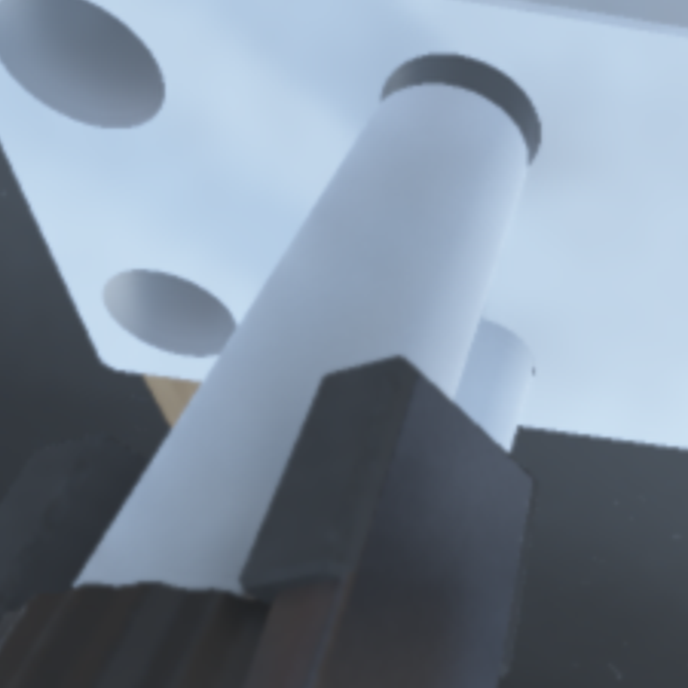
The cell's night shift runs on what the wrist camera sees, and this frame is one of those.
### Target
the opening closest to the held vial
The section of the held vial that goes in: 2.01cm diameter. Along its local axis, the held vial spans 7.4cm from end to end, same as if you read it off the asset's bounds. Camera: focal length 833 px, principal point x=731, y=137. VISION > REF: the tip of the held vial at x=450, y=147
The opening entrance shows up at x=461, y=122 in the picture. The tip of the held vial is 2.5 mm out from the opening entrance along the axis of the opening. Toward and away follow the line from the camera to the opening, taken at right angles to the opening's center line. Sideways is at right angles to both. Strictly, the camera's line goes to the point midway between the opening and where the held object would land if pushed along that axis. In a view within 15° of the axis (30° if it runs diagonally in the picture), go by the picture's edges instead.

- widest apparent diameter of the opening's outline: 167 px
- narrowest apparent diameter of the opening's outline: 122 px
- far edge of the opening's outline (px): x=433, y=173
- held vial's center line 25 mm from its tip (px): x=384, y=288
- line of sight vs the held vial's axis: 39.6°
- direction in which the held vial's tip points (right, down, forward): [-0.01, -0.57, 0.82]
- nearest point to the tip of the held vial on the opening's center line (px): x=455, y=133
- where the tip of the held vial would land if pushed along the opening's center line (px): x=456, y=135
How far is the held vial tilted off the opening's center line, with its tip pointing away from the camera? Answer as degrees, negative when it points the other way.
2.9
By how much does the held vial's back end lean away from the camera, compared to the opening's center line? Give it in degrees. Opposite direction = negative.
-2.9
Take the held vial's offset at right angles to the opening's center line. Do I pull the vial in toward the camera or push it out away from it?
Pull it in toward the camera, 2.4 mm.
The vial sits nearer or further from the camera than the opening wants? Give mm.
Further, 2.4 mm.
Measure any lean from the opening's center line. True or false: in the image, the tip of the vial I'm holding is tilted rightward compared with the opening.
False
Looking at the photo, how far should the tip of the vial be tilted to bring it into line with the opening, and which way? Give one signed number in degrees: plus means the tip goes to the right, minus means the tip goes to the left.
2.0°
